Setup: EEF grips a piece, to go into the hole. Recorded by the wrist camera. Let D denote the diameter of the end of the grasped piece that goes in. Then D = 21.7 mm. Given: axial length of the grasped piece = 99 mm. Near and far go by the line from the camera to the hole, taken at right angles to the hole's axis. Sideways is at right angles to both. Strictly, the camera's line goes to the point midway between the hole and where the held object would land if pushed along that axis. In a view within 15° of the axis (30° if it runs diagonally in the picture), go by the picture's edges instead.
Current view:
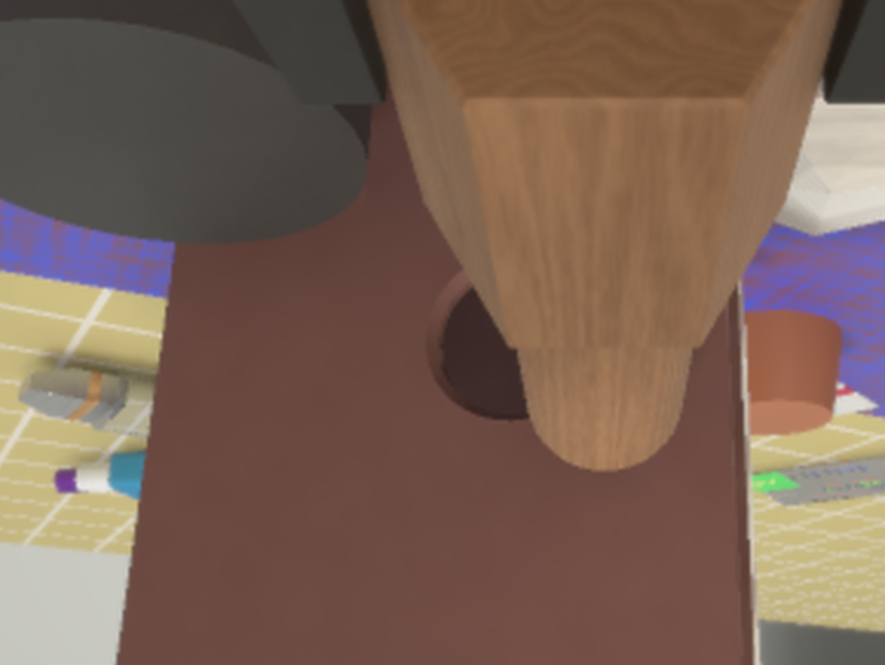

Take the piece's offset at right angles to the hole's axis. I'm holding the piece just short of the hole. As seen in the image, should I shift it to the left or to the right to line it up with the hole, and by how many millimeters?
To the left, 7 mm

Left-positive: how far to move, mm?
7 mm

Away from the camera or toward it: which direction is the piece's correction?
Away from the camera.

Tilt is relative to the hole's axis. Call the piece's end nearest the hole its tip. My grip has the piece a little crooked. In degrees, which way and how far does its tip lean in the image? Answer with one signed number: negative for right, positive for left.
8°

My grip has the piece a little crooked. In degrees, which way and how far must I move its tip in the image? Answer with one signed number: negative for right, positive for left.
-8°

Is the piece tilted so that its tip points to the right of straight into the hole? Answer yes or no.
no
